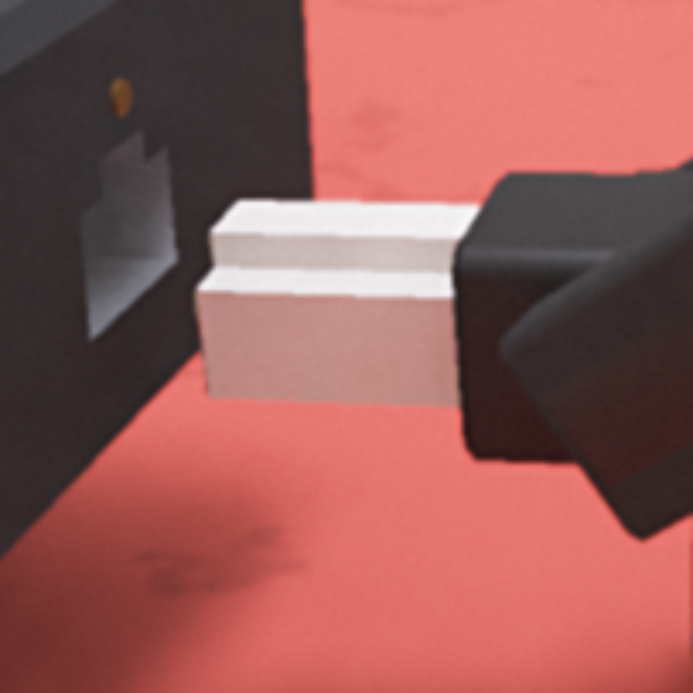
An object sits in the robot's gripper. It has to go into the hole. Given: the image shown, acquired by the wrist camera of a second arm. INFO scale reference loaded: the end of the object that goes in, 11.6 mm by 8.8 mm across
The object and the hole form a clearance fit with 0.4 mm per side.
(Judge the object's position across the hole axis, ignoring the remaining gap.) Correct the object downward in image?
No
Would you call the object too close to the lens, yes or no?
No
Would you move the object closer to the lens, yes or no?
Yes
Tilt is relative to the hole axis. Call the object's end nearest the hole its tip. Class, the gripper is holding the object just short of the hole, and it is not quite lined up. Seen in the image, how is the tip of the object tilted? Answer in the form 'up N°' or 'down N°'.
down 3°
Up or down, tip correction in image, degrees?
Up 3°
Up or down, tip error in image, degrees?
Down 3°
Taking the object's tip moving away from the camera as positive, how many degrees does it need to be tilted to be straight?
2°
